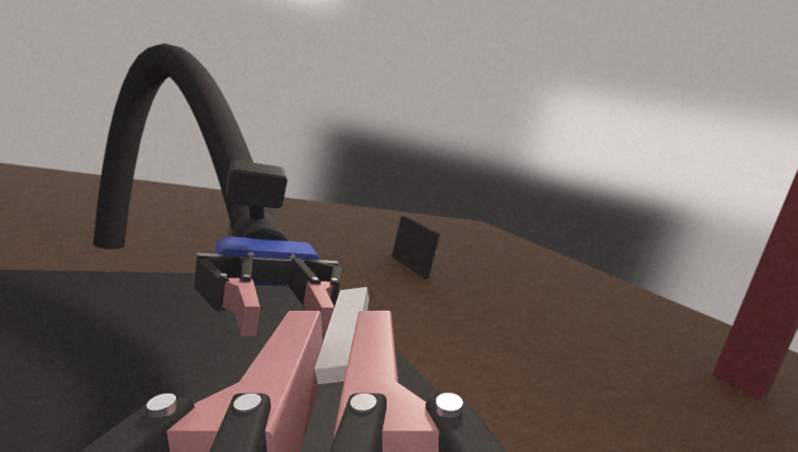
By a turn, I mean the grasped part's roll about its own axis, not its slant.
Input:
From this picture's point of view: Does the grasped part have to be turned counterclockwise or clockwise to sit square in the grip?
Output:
clockwise
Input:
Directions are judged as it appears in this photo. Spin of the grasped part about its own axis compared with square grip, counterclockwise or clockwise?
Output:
counterclockwise
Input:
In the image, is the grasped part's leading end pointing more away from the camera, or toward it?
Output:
away
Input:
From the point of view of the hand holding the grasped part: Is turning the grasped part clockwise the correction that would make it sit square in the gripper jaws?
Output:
yes
